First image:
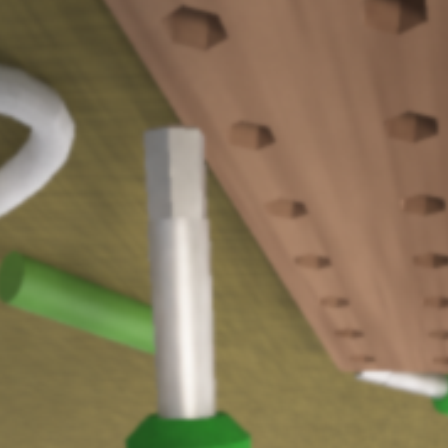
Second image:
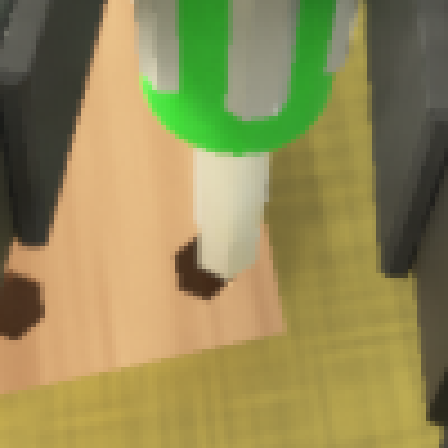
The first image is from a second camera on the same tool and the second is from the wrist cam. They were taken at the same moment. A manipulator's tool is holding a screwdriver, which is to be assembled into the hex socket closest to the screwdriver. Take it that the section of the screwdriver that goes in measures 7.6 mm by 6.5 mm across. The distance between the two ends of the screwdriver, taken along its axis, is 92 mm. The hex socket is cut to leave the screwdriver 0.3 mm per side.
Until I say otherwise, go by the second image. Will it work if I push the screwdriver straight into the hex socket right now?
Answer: No. Tilt the screwdriver's tail end 5.0° to the right and 18.2° toward the bottom of the picture, pivoting on its tip. Twist it 10.3° anticlockwise, as seen from its tail end. Shift the screwdriver 1.6 mm to the left and 1.0 mm toward the bottom of the picture. Then push it straight in.
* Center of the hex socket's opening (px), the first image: [194, 28]
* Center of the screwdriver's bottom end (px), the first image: [174, 129]
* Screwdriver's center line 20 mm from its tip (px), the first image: [182, 307]
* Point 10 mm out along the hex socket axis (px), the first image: [186, 114]
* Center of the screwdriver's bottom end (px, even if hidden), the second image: [226, 249]
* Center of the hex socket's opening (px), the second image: [203, 266]
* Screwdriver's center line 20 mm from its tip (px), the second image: [231, 162]
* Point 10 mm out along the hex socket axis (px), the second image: [211, 259]
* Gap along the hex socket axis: 11.3 mm
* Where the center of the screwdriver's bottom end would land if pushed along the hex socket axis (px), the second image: [216, 258]
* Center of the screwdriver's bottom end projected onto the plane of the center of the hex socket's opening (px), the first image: [182, 33]
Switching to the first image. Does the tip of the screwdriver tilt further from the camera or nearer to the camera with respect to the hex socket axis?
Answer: Nearer
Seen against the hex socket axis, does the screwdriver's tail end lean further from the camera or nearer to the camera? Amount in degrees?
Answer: 16.9° further
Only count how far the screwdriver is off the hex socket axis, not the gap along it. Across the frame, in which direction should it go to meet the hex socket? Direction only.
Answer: right
